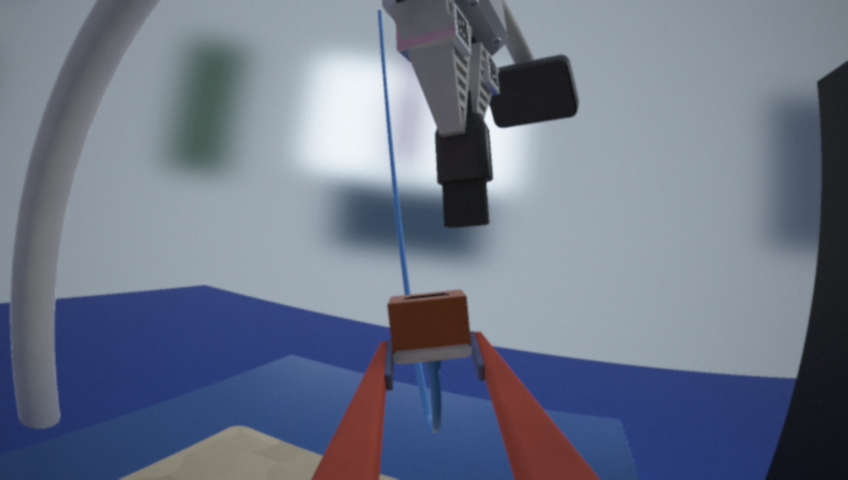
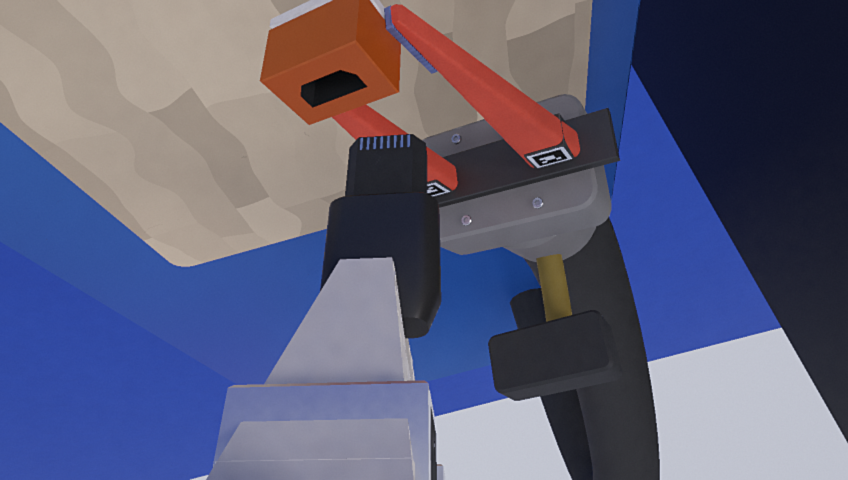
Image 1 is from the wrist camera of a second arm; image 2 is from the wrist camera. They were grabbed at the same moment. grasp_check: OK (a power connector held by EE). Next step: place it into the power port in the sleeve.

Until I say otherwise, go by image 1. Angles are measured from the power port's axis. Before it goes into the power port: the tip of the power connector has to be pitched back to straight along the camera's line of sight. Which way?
Away from the lens
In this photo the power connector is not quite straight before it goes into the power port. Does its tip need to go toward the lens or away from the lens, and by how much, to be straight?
Away from the lens, 5.4°
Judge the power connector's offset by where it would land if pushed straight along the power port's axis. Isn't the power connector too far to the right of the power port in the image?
Yes
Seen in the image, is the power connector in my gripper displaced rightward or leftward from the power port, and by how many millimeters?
Rightward, 19 mm
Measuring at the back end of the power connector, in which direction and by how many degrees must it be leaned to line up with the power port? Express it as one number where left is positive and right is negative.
+3.2°
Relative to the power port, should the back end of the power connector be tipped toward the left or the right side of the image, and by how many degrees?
Toward the left side, 3.2 degrees
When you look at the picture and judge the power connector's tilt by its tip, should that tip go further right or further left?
The tip should go further right.
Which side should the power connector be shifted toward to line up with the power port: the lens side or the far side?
the lens side
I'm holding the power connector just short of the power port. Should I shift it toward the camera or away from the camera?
I should shift it toward the camera.
